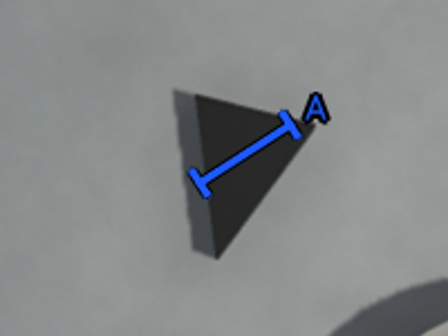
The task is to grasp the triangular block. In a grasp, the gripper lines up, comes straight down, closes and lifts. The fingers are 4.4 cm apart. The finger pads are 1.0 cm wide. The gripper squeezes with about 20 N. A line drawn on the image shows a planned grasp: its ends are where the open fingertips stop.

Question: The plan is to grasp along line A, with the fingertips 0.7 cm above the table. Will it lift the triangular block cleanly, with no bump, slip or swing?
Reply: No.
